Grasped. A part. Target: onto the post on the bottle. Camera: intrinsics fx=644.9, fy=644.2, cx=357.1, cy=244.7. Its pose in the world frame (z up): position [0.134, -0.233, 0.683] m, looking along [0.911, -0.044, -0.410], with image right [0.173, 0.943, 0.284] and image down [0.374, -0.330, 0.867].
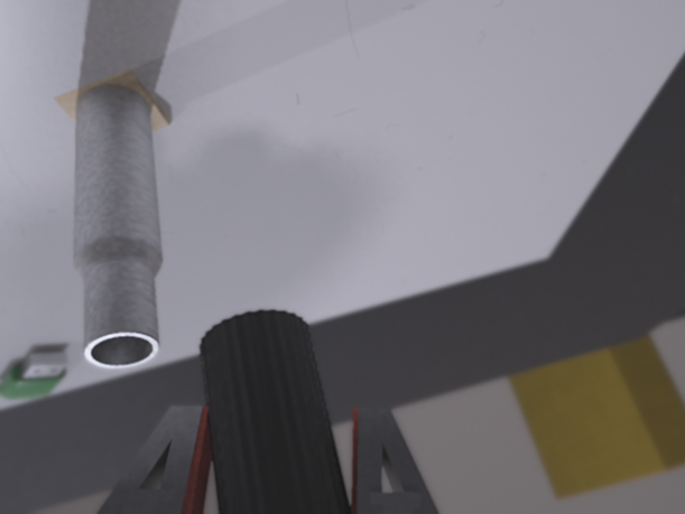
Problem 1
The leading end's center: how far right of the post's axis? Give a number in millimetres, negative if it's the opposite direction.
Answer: 19.8

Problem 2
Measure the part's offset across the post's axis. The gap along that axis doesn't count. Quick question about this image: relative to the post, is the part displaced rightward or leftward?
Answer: It's displaced rightward.

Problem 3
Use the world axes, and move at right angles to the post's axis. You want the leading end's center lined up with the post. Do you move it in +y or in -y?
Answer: -y

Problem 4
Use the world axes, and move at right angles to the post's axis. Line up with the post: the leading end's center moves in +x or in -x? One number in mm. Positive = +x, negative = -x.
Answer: -5.9

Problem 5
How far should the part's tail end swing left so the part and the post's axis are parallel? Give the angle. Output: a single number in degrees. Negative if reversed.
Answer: 0.0

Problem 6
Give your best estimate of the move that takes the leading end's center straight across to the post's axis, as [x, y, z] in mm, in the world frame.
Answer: [-5.9, -18.9, -1.2]

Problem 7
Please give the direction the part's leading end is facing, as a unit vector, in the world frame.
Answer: [0.19, 0.00, -0.98]

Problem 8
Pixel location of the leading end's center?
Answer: [255, 339]

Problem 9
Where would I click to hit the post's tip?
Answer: [122, 351]

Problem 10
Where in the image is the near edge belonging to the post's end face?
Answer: [117, 332]

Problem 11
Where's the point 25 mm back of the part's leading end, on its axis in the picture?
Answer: [283, 500]

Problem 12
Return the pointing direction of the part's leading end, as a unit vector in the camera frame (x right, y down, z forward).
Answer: [-0.24, -0.78, 0.58]

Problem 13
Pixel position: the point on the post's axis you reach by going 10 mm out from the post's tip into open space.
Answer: [124, 412]

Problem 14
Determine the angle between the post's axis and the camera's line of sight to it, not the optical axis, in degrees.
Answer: 60.0°

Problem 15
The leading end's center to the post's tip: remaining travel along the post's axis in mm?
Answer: 2.0 mm

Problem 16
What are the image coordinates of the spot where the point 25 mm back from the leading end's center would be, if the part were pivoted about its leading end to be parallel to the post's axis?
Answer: [283, 500]

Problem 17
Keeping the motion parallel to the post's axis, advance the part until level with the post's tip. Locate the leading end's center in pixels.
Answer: [253, 328]
